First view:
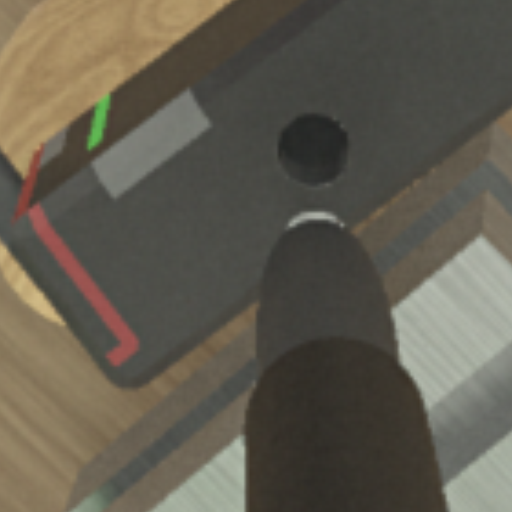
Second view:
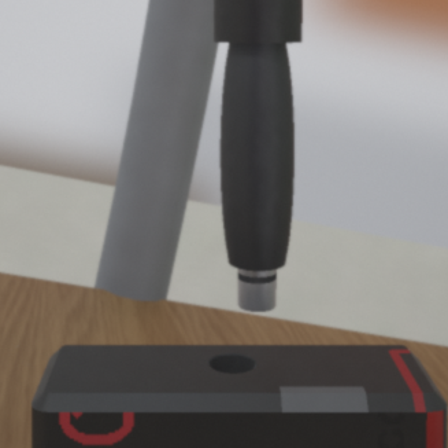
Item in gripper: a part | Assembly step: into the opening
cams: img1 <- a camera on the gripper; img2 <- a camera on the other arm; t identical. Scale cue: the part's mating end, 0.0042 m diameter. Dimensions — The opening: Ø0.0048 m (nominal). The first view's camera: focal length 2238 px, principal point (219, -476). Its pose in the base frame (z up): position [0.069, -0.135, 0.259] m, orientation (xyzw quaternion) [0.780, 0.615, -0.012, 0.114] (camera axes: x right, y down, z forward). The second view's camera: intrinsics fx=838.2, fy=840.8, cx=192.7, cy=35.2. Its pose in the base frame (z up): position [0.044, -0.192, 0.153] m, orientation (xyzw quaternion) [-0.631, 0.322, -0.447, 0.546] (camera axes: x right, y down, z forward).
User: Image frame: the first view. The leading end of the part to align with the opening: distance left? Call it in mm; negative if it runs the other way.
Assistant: -0.6
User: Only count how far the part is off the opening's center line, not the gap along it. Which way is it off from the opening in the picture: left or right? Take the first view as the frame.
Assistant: Left
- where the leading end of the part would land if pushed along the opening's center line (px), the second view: (256, 349)
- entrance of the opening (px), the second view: (232, 363)
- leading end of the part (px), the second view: (256, 305)
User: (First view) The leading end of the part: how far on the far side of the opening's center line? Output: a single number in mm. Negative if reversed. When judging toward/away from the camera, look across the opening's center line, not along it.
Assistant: 4.5
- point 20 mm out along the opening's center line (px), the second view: (232, 172)
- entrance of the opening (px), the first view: (313, 150)
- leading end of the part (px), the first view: (315, 242)
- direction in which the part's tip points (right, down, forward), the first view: [0.00, -0.02, 1.00]
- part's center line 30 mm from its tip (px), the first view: (337, 440)
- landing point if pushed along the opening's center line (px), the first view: (312, 218)
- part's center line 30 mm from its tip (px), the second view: (257, 28)
